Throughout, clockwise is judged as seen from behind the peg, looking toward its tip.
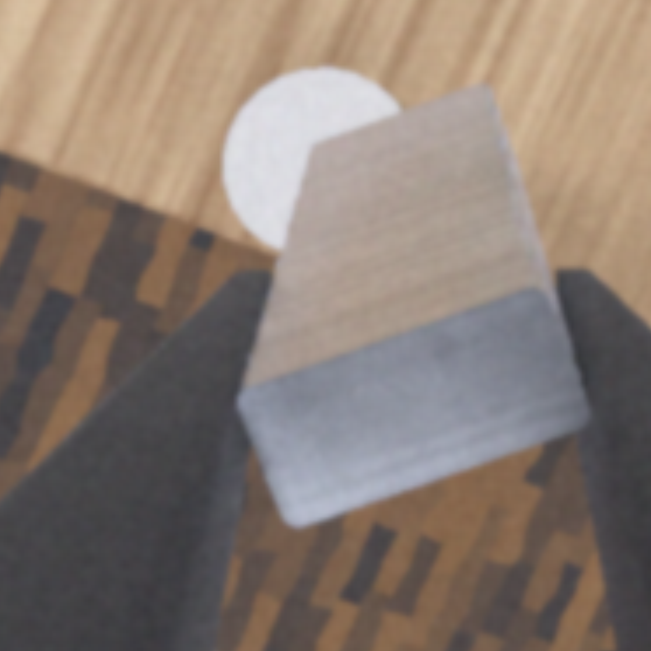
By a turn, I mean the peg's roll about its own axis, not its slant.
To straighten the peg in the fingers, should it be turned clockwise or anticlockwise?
clockwise
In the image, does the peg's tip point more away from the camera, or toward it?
away
